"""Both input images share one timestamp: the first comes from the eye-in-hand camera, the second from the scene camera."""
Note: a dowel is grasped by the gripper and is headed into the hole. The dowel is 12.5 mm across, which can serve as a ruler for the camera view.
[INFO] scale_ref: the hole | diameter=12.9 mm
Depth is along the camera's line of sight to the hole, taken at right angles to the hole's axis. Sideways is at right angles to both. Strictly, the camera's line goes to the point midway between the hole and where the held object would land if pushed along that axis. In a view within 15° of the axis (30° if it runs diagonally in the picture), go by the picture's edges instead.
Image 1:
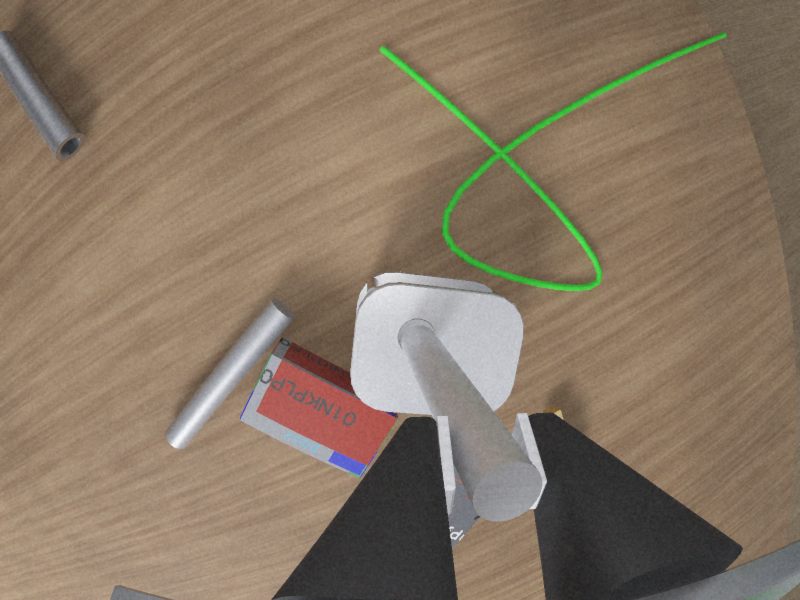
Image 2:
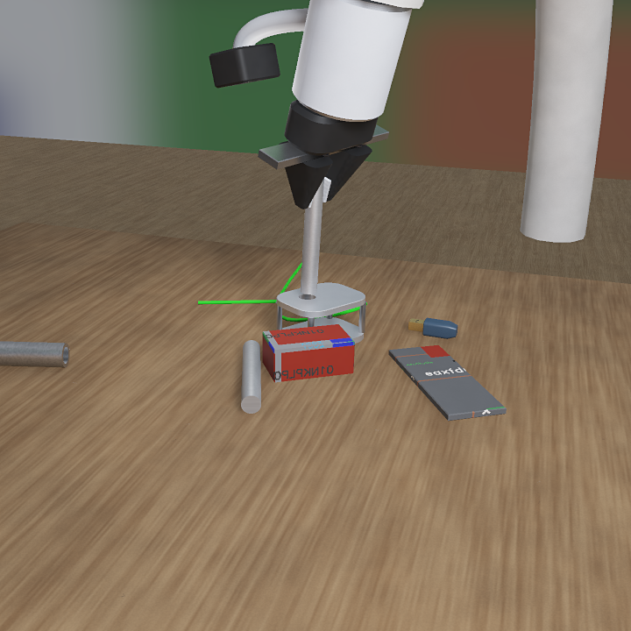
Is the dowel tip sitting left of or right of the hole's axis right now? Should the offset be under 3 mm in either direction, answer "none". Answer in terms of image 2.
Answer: none
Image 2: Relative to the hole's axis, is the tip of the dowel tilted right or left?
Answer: Left
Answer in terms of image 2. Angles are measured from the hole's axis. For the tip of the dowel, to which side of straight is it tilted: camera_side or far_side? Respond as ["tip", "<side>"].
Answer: ["tip", "camera_side"]
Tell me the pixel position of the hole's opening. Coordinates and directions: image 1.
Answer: (416, 337)
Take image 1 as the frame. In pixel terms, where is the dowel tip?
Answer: (419, 342)
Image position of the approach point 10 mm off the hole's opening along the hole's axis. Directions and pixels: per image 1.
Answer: (420, 345)
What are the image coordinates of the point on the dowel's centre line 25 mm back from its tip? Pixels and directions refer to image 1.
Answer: (433, 367)
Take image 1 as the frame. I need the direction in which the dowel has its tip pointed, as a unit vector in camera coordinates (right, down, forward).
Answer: [-0.13, -0.20, 0.97]
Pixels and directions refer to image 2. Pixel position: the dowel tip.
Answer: (308, 291)
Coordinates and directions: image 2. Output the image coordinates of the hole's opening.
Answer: (307, 296)
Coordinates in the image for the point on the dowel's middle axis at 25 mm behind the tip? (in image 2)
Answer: (310, 259)
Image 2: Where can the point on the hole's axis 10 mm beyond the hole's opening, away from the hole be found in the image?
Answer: (307, 283)
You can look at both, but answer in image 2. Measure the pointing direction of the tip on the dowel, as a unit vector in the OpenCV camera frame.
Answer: [-0.06, 0.94, 0.32]
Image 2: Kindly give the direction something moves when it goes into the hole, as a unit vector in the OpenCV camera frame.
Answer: [-0.02, 0.93, 0.36]
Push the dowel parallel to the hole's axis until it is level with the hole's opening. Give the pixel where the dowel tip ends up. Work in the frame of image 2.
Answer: (308, 296)
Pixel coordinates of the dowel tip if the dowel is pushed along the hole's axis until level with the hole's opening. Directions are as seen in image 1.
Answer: (417, 339)
